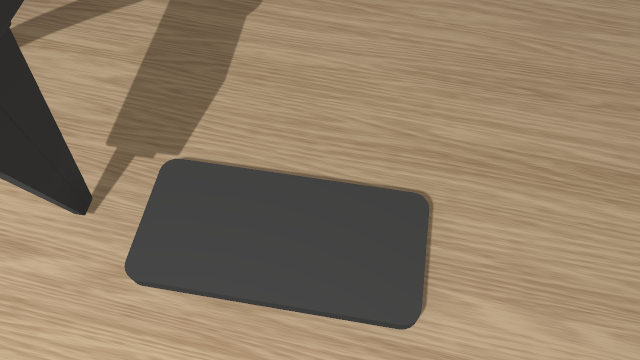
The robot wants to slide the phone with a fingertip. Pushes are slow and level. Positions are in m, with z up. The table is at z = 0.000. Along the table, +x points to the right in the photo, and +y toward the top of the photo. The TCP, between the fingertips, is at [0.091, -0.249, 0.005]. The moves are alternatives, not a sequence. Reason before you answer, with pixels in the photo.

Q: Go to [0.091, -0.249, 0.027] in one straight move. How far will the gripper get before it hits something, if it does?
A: Path of the gripper's tip: [85, 207] to [66, 187]
Height above the table: 0.005 m to 0.027 m
Nothing is in the way.
Answer: All the way

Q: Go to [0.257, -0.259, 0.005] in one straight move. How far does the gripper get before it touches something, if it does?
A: Path of the gripper's tip: [85, 207] to [394, 223]
Height above the table: 0.005 m to 0.005 m
After 0.033 m, a finger hits the phone at [142, 217].
Answer: About 0.033 m
